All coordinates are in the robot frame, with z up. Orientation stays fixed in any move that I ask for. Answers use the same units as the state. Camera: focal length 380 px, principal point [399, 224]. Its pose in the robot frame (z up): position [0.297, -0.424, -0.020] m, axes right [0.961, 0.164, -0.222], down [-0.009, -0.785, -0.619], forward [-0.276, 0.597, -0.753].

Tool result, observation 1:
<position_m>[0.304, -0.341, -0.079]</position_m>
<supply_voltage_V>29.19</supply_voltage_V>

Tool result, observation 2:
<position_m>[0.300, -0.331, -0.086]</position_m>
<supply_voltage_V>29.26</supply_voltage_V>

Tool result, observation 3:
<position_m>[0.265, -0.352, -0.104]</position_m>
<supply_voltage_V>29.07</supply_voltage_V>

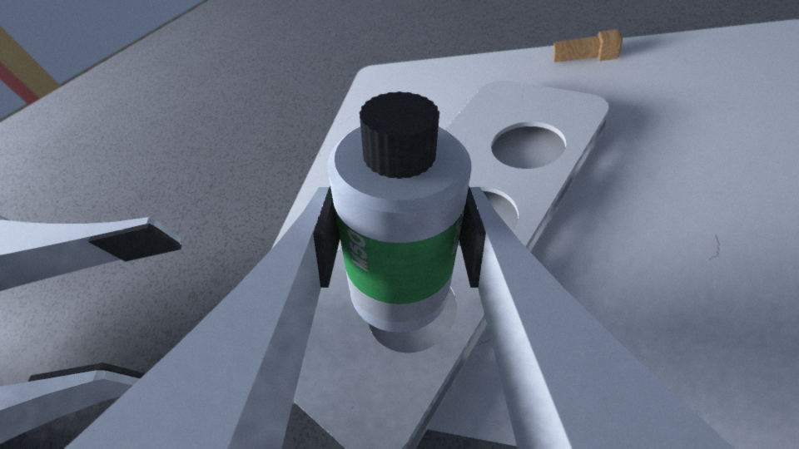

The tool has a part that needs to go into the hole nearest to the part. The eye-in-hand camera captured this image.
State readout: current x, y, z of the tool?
[0.265, -0.352, -0.104]
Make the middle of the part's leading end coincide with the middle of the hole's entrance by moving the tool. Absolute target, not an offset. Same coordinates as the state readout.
[0.264, -0.348, -0.127]
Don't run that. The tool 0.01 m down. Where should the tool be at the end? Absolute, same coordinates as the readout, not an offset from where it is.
[0.265, -0.352, -0.114]
